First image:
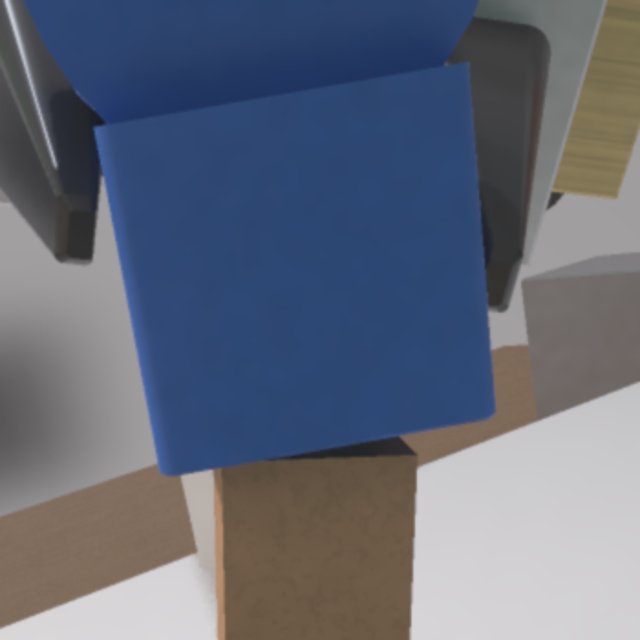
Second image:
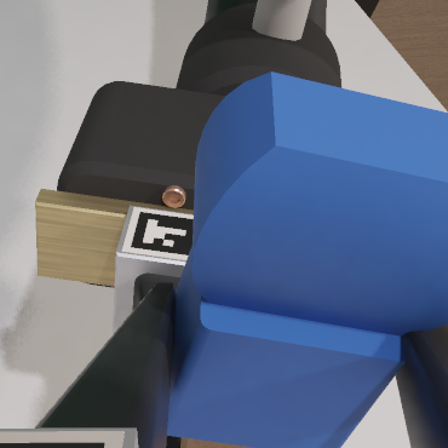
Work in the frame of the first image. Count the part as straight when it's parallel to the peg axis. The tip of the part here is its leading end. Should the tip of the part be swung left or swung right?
It should be swung left.
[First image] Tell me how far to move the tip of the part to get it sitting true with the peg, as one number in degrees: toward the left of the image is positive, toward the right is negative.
8°
